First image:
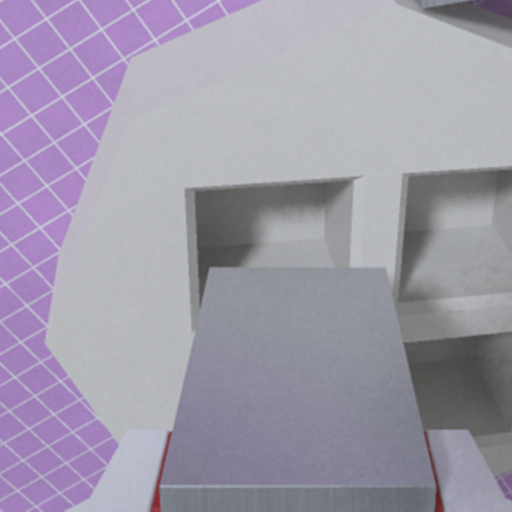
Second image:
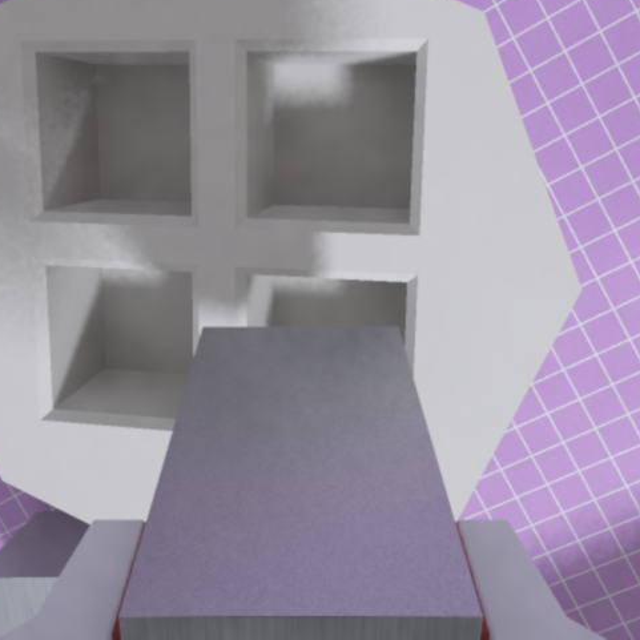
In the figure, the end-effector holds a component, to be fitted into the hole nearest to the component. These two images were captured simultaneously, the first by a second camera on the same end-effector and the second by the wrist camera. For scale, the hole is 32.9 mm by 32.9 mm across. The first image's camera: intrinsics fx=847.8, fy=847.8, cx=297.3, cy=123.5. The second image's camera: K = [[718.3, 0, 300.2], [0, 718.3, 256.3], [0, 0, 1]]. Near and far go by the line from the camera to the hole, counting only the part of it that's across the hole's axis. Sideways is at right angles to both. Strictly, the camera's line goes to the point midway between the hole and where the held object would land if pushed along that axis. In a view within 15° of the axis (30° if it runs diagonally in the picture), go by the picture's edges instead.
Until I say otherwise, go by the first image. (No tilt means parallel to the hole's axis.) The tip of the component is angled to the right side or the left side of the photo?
It is angled to the right side.
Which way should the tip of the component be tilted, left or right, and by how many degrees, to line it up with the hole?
Left, 7 degrees
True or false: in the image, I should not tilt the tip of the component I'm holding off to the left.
False
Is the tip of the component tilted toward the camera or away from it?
away
